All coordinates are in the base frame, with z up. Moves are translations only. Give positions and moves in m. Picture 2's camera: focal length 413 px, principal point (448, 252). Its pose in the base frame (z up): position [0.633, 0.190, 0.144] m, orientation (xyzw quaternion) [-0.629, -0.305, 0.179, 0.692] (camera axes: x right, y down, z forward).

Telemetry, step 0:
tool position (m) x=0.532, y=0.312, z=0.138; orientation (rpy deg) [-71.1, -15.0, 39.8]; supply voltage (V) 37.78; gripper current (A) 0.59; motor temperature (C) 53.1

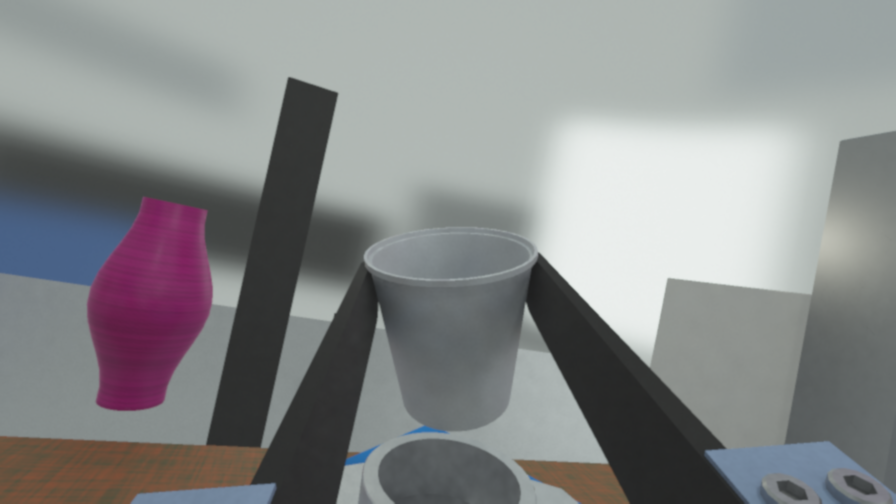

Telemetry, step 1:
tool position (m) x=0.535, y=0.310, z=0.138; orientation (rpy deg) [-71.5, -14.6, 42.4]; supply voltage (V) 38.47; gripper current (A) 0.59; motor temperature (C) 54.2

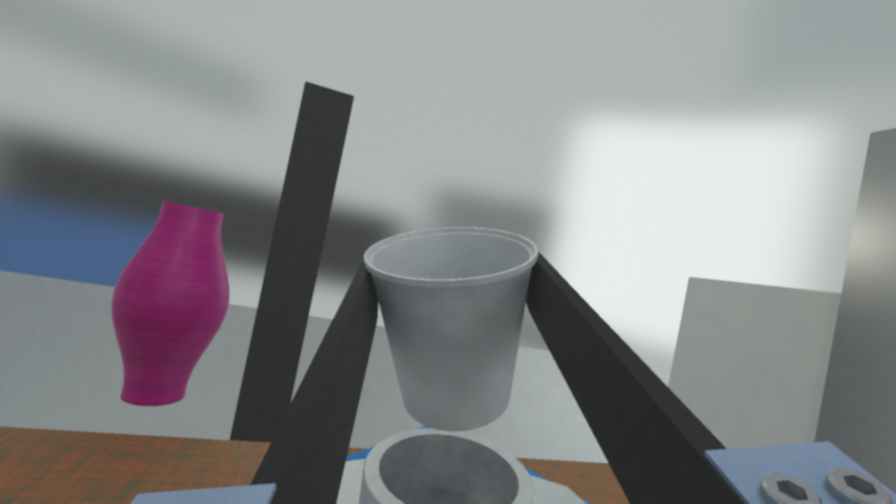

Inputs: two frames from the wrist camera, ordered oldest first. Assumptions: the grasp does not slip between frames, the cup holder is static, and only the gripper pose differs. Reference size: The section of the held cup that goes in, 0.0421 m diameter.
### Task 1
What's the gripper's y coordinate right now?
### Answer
0.310
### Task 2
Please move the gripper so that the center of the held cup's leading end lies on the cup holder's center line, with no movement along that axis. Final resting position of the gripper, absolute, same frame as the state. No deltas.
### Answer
x=0.545, y=0.299, z=0.137
